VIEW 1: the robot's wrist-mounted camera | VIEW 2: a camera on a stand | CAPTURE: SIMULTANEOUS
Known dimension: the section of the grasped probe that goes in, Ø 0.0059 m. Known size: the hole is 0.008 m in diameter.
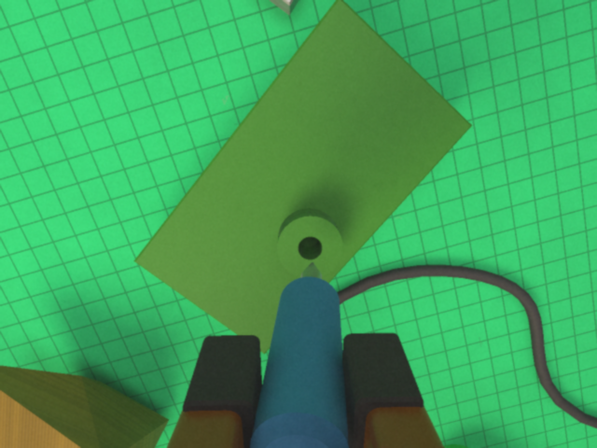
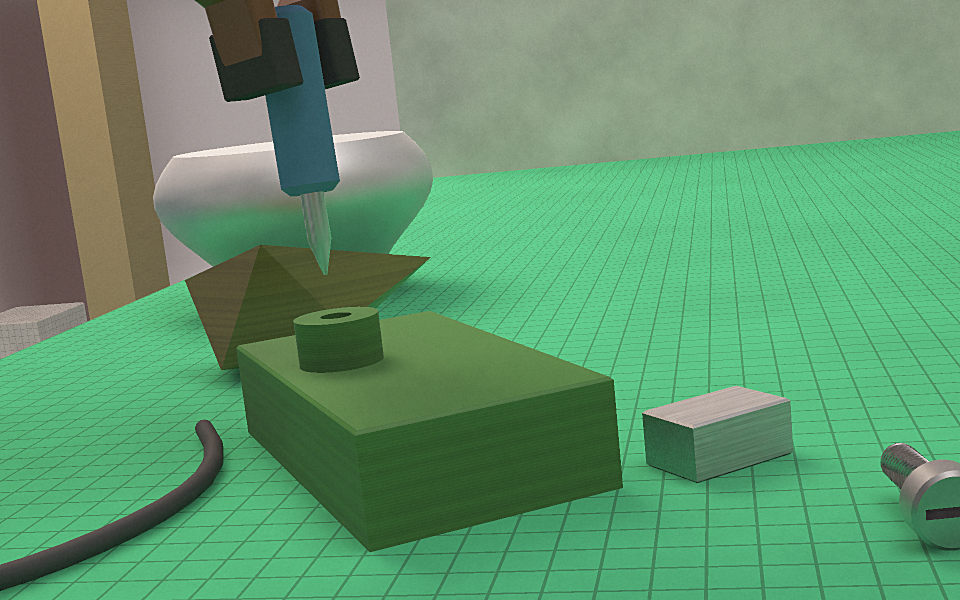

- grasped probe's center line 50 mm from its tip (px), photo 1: [304, 382]
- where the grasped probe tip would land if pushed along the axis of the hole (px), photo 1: [310, 252]
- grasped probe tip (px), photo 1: [312, 263]
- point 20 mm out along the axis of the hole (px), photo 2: [325, 237]
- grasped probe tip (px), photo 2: [325, 275]
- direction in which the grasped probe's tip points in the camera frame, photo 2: [0.16, 0.99, 0.06]
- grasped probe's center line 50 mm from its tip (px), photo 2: [292, 76]

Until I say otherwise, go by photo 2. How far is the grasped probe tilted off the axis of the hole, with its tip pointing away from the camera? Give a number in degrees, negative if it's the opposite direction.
-7
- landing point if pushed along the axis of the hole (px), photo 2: [330, 315]
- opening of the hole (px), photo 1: [310, 248]
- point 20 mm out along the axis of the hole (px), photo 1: [313, 270]
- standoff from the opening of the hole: 10.5 mm

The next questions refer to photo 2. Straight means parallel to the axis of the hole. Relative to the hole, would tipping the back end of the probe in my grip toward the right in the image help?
Yes
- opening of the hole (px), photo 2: [335, 315]
